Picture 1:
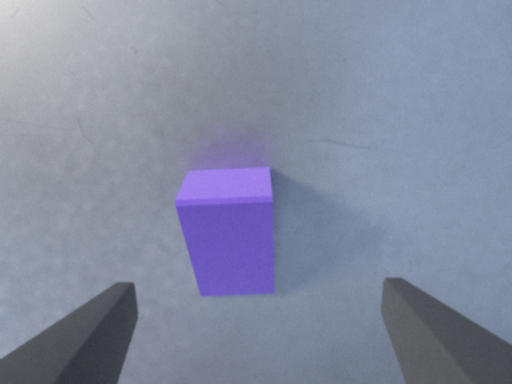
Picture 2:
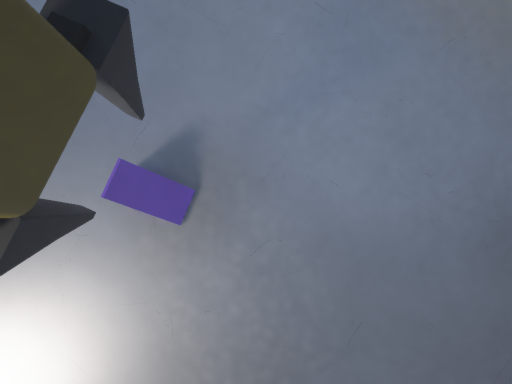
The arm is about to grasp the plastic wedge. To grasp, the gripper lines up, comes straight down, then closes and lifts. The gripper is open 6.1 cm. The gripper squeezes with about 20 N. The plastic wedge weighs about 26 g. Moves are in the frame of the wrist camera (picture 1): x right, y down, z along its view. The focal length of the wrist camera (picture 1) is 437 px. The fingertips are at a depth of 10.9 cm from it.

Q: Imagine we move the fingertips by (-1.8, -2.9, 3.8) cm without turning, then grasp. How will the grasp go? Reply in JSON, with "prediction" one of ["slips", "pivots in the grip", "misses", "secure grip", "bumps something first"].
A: {"prediction": "secure grip"}

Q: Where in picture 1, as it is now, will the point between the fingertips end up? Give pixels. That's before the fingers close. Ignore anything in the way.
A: (203, 183)

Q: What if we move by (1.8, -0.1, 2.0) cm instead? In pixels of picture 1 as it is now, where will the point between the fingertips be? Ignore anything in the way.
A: (319, 278)

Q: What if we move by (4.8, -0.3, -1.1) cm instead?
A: (471, 294)

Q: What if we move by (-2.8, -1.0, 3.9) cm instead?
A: (177, 240)

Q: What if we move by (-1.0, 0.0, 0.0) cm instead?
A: (217, 296)

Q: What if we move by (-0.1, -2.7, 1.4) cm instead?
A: (255, 190)
